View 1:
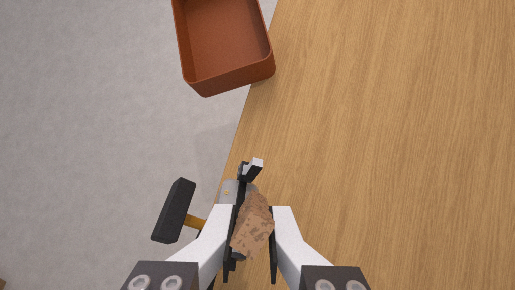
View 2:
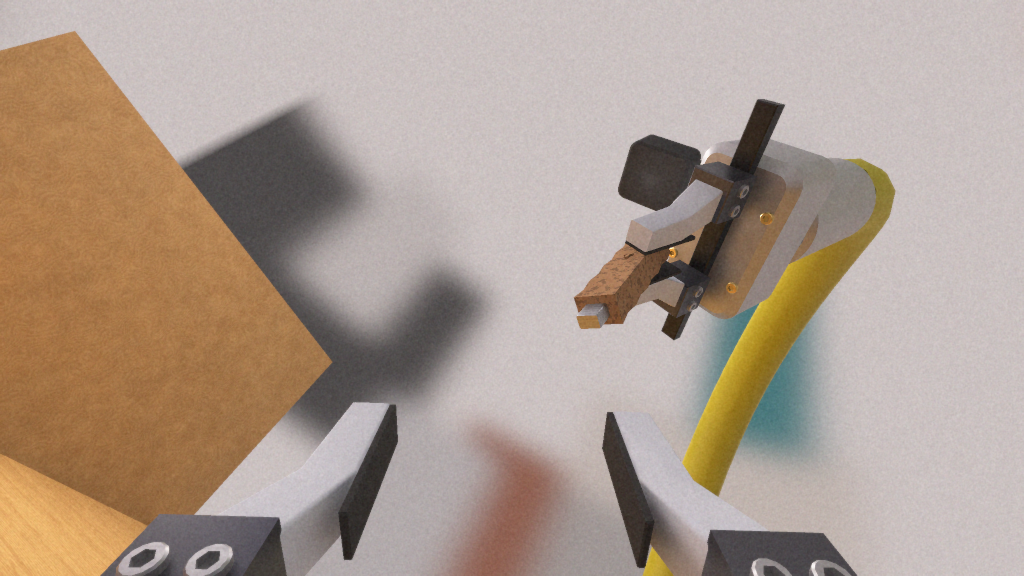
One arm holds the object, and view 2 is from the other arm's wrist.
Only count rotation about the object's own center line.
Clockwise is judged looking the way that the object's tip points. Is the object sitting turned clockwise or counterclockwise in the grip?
clockwise
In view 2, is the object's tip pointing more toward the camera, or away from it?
toward
